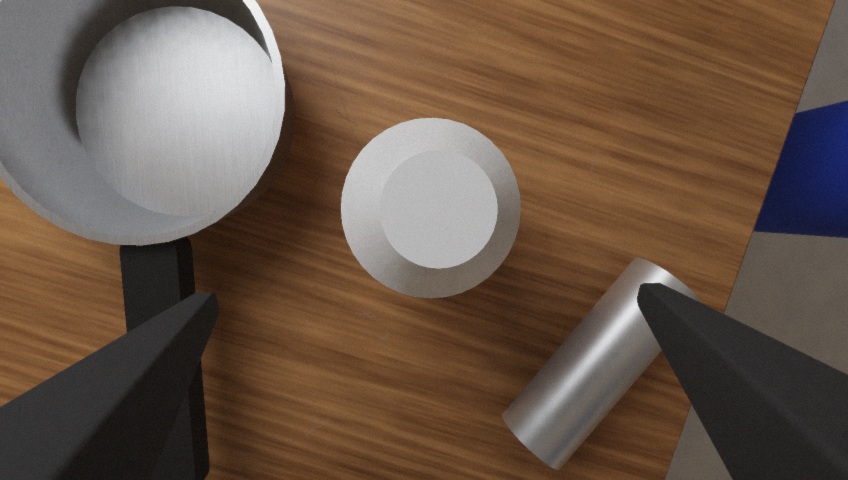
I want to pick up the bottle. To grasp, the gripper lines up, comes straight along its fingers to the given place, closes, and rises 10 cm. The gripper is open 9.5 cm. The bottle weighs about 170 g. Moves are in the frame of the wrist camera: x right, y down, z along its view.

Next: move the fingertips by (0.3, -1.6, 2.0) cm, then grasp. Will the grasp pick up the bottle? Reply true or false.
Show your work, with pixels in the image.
Open fingertips: (262, 232) and (617, 225)
Their height above the table: 10.8 cm
Way in: clear.
The fingers overlap it by 1.7 cm from their tips.
Width at the pads: 2.6 cm
Once gripped, the pads press on it about 15° from head-on.
Weight: about 170 g
Center of mass: (427, 208)
The pads can hold that.
Answer: true
